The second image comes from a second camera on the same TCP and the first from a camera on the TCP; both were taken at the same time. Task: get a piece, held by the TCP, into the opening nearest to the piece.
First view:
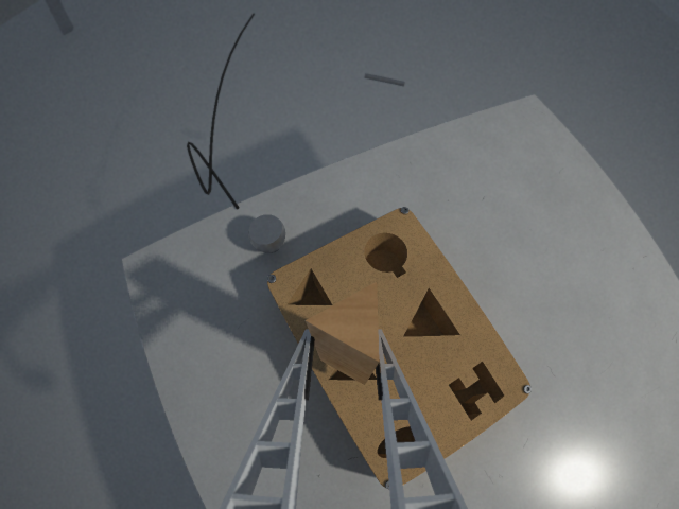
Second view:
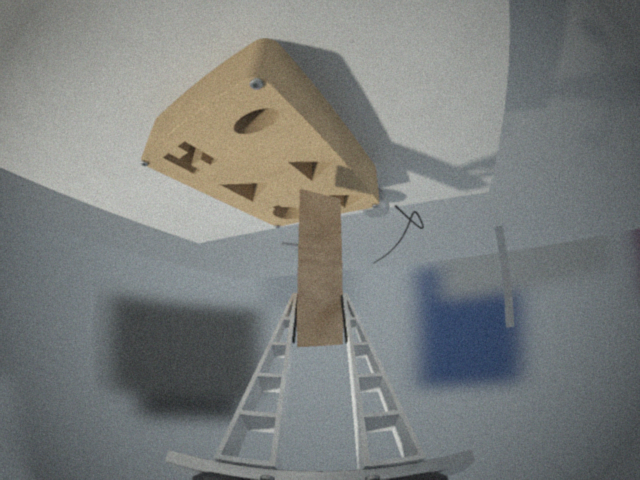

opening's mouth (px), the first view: [352, 366]
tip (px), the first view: [349, 360]
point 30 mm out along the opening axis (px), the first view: [353, 359]
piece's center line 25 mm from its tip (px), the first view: [350, 353]
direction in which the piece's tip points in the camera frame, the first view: [0.00, 0.42, 0.91]
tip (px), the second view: [314, 198]
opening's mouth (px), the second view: [311, 168]
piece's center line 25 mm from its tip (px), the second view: [314, 231]
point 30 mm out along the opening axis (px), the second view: [310, 204]
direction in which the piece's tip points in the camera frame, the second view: [0.00, -0.96, 0.28]
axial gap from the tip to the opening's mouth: 25.5 mm
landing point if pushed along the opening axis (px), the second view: [314, 169]
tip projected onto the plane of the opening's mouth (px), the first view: [349, 365]

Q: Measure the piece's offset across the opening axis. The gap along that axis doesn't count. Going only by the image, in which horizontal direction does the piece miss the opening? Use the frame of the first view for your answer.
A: Leftward

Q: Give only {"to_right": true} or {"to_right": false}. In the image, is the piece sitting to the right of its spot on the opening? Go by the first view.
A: {"to_right": false}

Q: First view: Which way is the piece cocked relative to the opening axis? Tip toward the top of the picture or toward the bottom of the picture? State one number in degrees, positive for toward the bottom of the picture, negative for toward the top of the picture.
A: 0

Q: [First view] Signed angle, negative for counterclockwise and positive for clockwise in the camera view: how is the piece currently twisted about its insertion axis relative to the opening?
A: 30°
